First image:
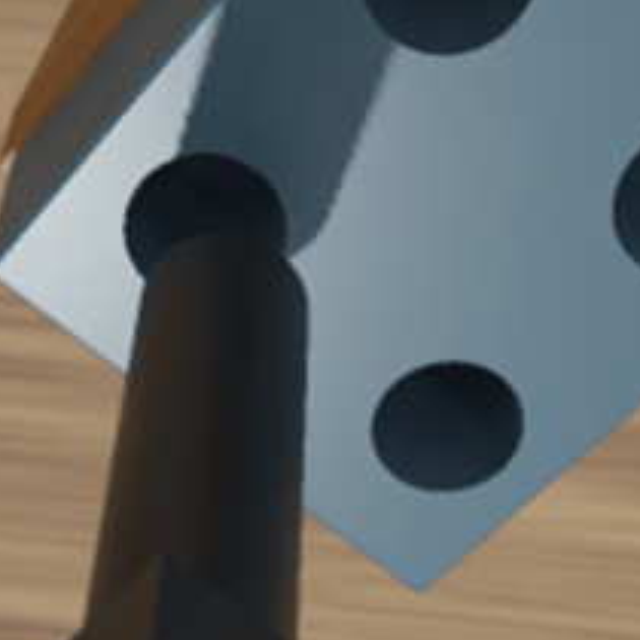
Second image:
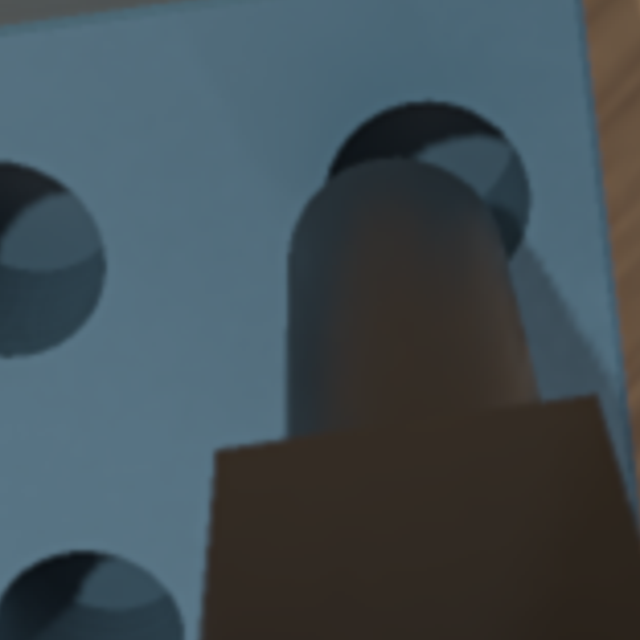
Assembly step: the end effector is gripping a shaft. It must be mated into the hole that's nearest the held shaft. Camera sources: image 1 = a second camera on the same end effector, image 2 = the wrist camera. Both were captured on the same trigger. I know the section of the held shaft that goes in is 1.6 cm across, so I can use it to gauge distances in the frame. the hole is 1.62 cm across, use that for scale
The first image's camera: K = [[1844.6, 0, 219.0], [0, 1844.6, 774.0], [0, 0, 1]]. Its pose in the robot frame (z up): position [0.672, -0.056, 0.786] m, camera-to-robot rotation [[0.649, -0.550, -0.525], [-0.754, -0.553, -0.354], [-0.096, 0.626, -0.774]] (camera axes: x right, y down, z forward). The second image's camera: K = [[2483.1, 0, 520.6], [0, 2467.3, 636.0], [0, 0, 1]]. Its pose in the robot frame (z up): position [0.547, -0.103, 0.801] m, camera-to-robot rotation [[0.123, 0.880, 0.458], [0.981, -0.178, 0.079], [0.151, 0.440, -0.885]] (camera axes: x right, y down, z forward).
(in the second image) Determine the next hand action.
Move the shaft 2.6 mm right. Then slide it straight in.
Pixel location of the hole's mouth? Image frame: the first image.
(204, 232)
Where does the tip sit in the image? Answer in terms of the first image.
(224, 312)
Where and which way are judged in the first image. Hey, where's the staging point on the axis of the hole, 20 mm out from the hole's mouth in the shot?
(198, 333)
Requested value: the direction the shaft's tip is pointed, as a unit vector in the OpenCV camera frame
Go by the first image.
[0.05, -0.67, 0.74]
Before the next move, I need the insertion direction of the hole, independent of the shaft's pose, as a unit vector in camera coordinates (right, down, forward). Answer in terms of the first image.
[0.03, -0.67, 0.74]
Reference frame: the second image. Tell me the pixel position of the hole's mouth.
(427, 202)
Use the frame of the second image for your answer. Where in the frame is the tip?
(396, 263)
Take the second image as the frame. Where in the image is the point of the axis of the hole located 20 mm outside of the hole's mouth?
(434, 285)
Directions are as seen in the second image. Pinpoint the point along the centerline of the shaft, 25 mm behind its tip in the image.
(409, 379)
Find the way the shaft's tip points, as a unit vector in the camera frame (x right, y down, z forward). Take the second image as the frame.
[-0.08, -0.44, 0.90]
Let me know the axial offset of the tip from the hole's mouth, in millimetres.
13.1
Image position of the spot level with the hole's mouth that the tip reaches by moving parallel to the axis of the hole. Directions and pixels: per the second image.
(394, 210)
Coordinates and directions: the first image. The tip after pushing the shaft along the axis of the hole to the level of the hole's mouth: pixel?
(227, 247)
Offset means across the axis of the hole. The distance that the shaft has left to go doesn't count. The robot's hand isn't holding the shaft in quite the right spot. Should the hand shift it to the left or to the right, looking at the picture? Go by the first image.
It should shift it to the left.
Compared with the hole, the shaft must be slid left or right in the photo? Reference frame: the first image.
Left
